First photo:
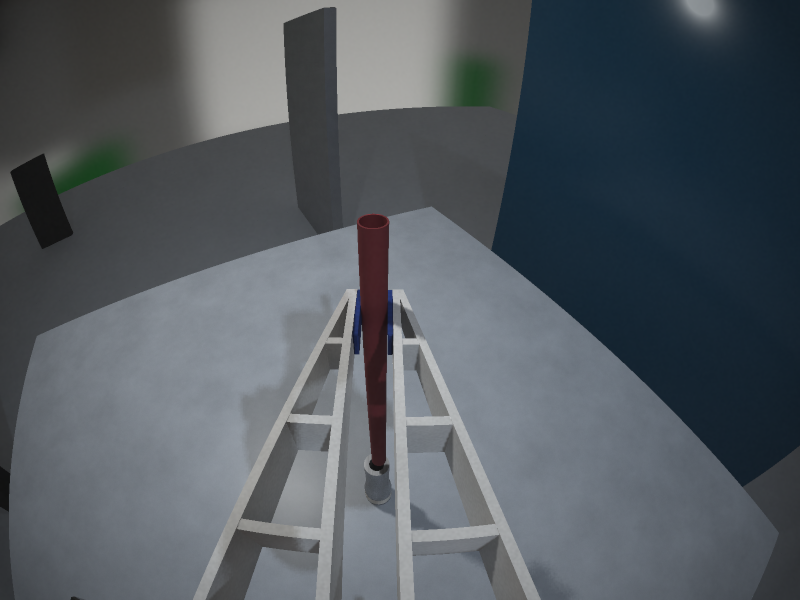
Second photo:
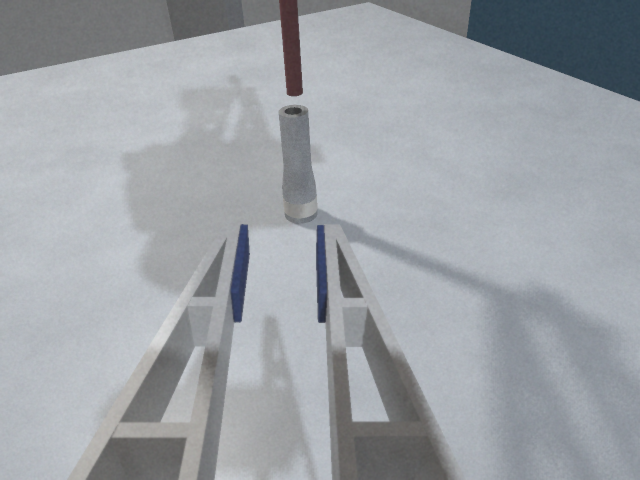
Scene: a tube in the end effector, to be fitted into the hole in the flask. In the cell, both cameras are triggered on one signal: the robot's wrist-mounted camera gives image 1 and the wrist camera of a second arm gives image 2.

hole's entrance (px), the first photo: (376, 464)
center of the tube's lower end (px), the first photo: (378, 459)
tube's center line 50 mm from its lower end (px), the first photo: (377, 421)
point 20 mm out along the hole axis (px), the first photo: (375, 452)
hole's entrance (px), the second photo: (293, 110)
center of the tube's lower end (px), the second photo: (294, 93)
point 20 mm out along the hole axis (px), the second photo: (290, 74)
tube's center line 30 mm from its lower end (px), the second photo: (290, 34)
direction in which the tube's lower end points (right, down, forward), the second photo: [0.04, 0.78, 0.62]
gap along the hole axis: 10.3 mm
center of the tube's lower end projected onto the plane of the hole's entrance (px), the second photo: (296, 111)
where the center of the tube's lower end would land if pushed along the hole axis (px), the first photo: (379, 465)
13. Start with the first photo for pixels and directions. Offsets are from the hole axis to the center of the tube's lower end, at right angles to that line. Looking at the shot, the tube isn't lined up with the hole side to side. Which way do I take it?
Left
